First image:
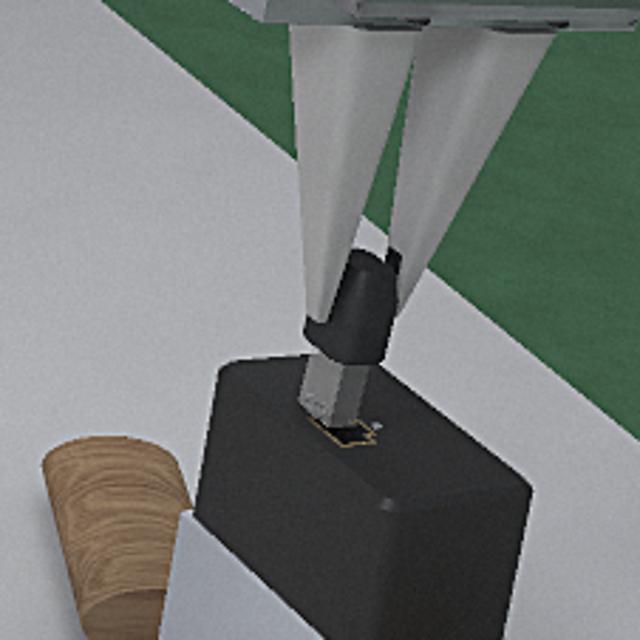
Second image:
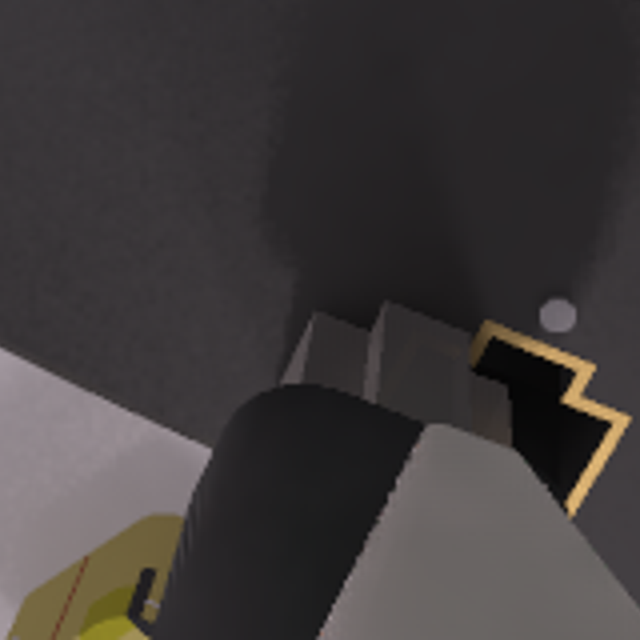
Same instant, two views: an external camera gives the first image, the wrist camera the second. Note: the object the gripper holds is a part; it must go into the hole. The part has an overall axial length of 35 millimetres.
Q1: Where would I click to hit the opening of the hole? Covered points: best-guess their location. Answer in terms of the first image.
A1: (341, 430)

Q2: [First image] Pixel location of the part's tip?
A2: (325, 415)

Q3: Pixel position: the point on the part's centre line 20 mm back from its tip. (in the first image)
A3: (348, 326)

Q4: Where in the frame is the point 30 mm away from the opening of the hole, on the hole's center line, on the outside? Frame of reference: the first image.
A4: (367, 294)

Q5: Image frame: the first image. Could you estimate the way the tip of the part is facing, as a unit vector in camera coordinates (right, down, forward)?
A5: [-0.25, 0.94, 0.22]

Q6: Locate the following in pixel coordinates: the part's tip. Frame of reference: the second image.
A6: (388, 394)

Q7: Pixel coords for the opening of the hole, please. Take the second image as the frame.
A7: (491, 430)

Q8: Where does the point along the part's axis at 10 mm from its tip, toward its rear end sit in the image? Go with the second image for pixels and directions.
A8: (381, 477)

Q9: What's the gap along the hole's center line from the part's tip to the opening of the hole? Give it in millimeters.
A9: 0.5 mm

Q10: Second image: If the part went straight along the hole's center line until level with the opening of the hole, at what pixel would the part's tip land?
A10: (389, 390)

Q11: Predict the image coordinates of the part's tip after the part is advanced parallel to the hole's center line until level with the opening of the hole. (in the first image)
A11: (325, 417)

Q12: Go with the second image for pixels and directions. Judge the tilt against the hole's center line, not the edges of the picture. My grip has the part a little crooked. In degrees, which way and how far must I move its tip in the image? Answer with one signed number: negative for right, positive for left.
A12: -2°

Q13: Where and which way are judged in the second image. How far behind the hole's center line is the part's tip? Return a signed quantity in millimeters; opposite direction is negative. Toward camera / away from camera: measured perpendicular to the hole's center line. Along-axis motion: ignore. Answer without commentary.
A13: -2.0

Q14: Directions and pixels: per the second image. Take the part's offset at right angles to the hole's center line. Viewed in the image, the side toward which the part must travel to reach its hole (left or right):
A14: Right

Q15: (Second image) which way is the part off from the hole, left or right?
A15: left

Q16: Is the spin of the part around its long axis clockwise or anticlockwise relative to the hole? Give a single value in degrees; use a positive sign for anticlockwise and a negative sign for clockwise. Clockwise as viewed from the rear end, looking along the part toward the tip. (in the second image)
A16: 2

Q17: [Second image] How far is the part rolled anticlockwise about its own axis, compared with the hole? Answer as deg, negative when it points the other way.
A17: 2

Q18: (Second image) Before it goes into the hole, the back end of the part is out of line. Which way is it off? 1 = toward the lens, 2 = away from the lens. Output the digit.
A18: 1

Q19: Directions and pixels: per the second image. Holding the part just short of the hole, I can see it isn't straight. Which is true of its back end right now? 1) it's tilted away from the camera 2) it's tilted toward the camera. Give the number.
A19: 2

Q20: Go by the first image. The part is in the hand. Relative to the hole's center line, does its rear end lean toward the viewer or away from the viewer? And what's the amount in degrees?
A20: 1 degree away
